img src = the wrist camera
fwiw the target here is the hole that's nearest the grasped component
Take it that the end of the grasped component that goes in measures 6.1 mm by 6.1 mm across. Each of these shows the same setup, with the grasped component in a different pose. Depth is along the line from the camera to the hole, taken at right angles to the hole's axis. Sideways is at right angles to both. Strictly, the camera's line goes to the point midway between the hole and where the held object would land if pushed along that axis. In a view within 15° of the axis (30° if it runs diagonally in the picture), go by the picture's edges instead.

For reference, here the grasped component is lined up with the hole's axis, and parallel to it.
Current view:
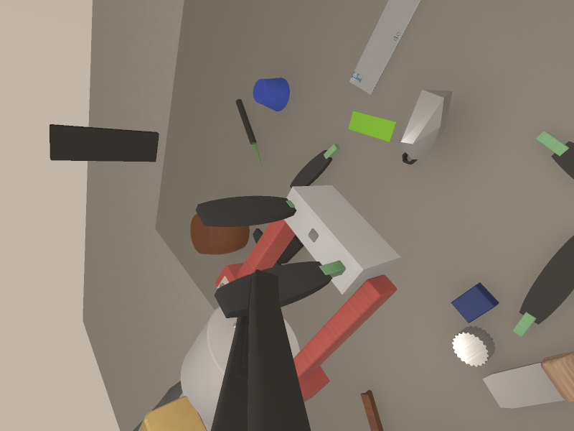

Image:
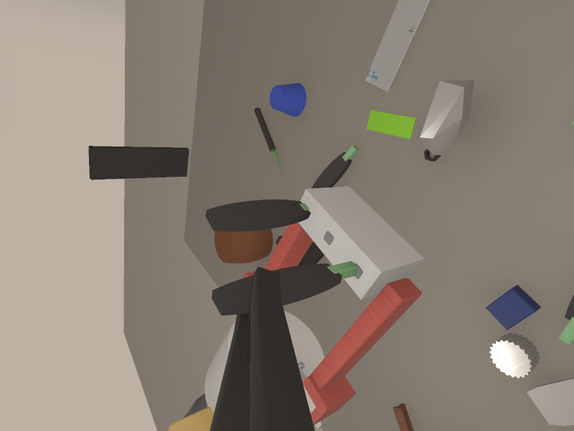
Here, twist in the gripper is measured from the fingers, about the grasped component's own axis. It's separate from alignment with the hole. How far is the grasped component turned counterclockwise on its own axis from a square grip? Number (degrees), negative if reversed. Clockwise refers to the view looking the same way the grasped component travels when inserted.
19
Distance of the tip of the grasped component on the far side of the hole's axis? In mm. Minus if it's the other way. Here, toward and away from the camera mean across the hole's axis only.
1
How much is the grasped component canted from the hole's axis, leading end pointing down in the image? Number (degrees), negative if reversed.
1
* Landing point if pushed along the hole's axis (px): (354, 268)
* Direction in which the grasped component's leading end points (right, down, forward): [0.85, -0.09, 0.52]

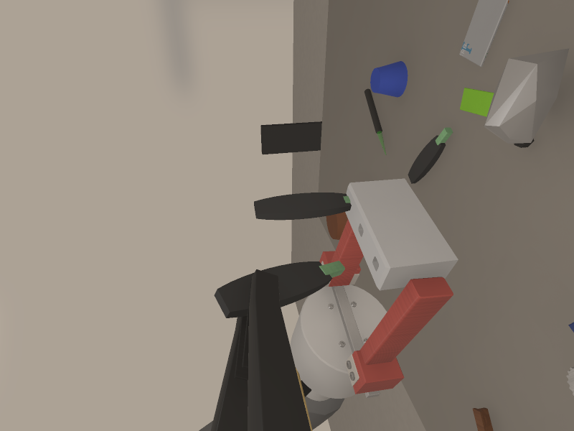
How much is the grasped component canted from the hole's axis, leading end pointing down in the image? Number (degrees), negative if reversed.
-6
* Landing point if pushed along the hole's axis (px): (375, 263)
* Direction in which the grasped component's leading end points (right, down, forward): [0.74, -0.07, 0.67]

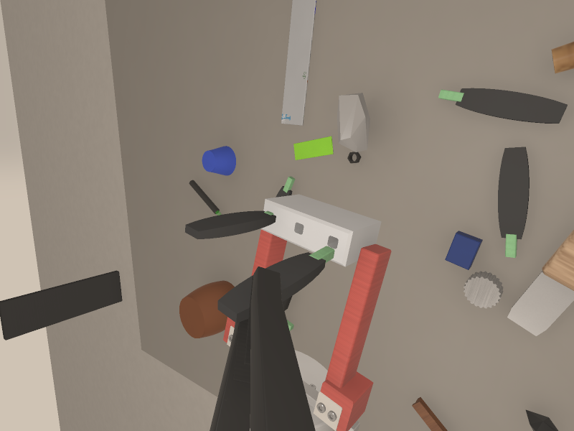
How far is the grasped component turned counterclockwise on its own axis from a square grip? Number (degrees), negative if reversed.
24
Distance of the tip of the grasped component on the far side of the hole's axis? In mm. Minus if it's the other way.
-1
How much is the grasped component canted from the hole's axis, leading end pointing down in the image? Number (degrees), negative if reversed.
-5
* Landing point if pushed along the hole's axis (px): (336, 249)
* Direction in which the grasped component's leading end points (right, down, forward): [0.65, -0.21, 0.73]

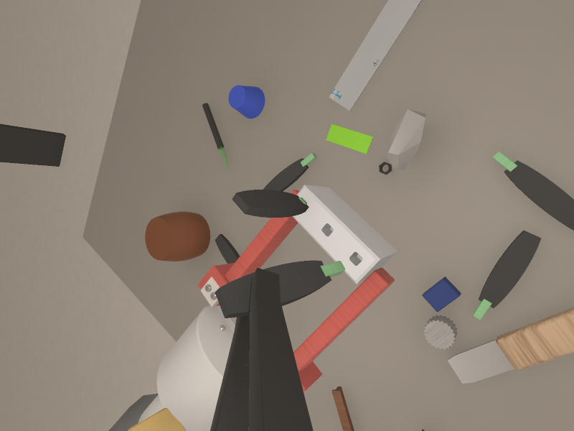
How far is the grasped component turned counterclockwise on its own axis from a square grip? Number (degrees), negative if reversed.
-13
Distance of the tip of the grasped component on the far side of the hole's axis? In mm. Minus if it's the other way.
2
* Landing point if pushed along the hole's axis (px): (353, 262)
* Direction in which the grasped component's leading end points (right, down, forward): [0.74, -0.07, 0.67]

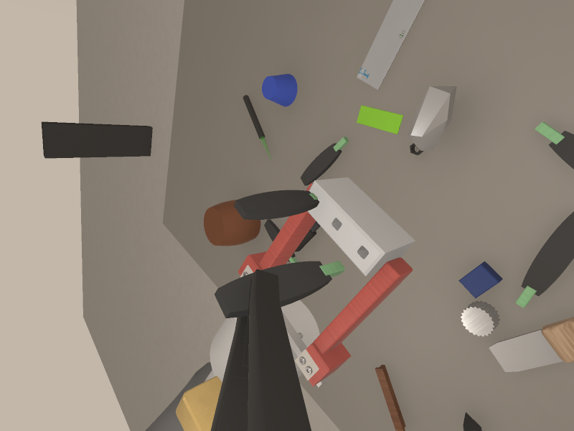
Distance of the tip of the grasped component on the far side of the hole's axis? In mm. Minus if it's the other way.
-2
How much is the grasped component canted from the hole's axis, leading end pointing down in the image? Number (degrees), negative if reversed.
3
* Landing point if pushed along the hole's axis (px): (367, 256)
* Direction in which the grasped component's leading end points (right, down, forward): [0.74, -0.07, 0.67]

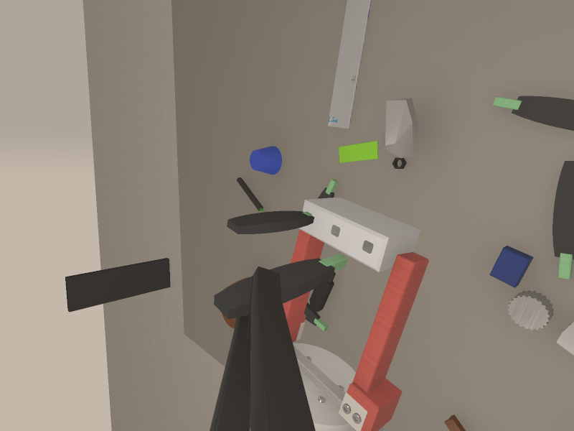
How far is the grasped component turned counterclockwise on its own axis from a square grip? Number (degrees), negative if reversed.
24
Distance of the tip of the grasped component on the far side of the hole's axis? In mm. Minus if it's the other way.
2
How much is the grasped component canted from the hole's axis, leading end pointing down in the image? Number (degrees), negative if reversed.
-4
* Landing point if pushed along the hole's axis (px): (366, 253)
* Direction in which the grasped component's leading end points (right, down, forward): [0.76, -0.15, 0.63]

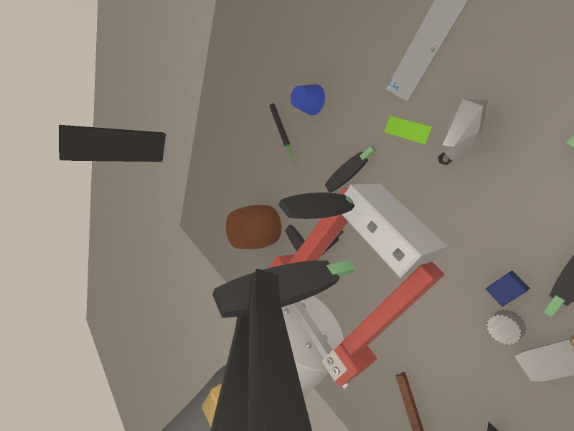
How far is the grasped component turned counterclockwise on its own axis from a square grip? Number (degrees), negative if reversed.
0
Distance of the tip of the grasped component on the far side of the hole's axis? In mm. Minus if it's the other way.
-1
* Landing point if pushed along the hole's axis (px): (398, 251)
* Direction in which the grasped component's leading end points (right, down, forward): [0.82, -0.10, 0.56]
